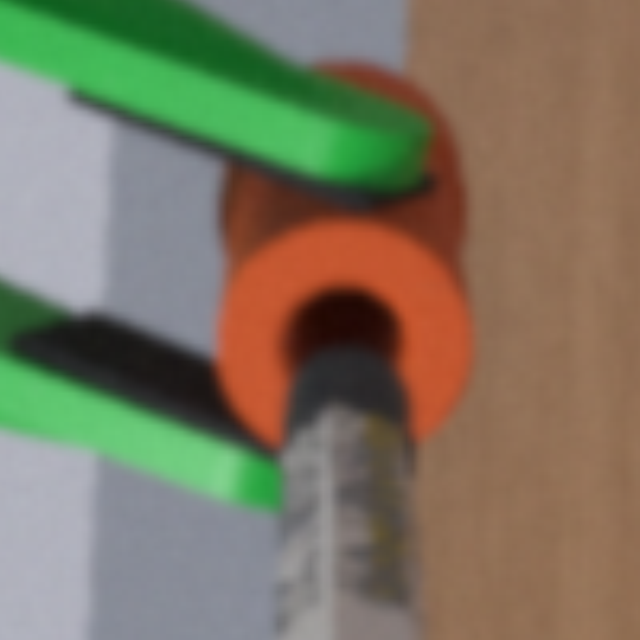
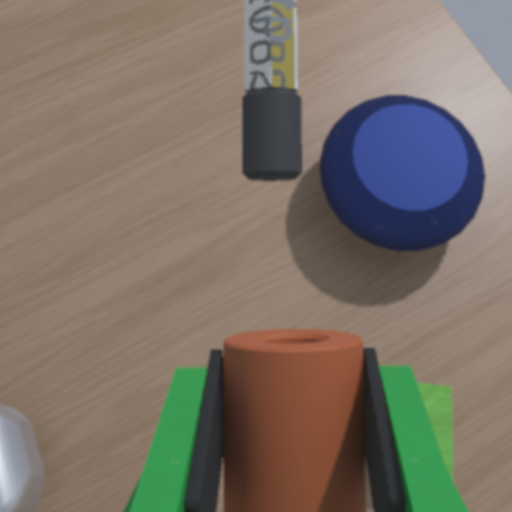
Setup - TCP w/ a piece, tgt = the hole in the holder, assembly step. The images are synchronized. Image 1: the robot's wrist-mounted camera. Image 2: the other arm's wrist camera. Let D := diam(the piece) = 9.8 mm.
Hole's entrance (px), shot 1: [346, 345]
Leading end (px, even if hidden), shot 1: [347, 404]
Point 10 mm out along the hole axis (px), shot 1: [346, 382]
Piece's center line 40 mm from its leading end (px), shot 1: [351, 607]
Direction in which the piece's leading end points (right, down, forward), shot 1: [0.02, -0.33, 0.94]
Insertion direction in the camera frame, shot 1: [0.01, -0.33, 0.94]
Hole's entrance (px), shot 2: [292, 337]
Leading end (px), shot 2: [272, 179]
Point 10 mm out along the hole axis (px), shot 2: [292, 273]
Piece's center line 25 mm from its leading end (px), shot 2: [271, 28]
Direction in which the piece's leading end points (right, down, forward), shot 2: [0.01, 0.99, -0.12]
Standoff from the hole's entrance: 2.5 cm
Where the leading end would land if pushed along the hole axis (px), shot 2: [273, 338]
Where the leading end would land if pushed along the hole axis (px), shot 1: [345, 310]

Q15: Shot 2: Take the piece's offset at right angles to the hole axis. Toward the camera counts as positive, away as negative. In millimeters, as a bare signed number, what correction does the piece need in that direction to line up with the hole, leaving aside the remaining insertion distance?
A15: -1

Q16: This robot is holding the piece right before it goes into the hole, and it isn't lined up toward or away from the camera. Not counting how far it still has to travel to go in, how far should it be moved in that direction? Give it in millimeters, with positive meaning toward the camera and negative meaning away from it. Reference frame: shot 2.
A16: -1 mm

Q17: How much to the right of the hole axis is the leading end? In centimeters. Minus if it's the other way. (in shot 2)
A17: -0.3

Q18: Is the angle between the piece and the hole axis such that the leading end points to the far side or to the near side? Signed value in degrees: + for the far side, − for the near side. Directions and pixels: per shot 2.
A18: 0
